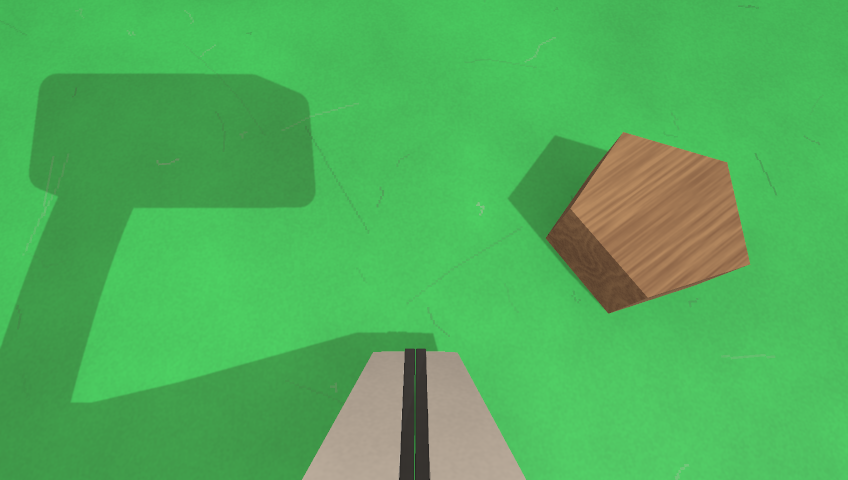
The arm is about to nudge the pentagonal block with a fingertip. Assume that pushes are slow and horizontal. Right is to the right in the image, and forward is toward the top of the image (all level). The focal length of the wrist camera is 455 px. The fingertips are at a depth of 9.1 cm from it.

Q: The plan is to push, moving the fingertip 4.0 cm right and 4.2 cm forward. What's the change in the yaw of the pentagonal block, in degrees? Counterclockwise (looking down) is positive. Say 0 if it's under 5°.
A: -28
